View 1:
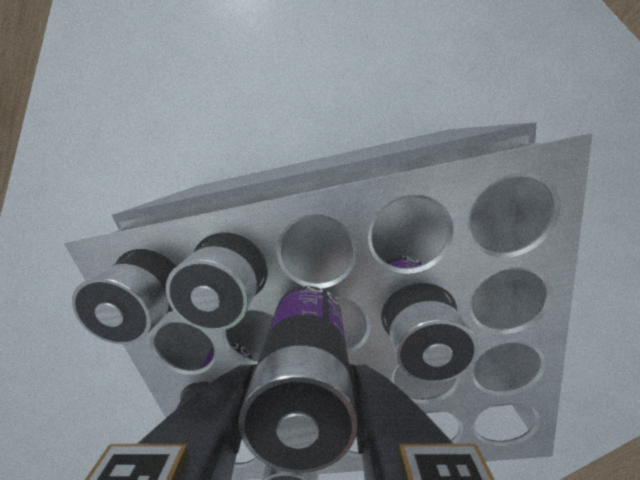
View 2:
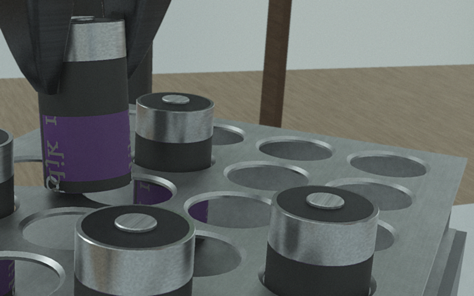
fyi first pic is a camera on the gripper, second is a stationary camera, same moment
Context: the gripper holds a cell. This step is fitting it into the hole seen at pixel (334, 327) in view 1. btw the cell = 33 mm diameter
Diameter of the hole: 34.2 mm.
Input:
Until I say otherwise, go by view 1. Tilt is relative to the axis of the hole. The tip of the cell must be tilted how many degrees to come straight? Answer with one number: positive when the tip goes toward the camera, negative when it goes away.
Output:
+8°
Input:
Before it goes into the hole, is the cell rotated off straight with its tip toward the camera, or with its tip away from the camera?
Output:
It's rotated with its tip away from the camera.
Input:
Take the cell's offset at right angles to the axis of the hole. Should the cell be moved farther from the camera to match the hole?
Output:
Yes
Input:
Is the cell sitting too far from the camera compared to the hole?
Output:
No
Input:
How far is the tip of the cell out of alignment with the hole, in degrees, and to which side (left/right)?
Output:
2 degrees, left
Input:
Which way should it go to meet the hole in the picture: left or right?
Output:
Right
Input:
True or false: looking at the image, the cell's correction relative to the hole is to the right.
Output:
True
